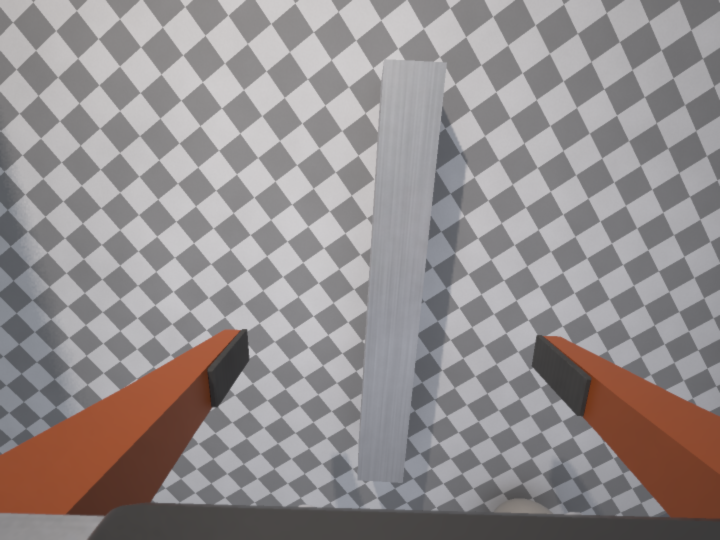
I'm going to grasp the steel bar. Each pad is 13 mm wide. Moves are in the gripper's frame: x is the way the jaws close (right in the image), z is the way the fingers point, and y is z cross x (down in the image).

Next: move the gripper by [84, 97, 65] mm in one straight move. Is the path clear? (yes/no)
no

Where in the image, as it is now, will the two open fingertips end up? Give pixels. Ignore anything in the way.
[425, 439] and [595, 444]

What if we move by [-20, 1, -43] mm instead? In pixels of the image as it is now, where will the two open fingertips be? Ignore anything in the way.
[114, 423] and [536, 434]

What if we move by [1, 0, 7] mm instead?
[257, 336] and [527, 342]

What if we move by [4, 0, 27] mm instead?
[276, 317] and [512, 322]
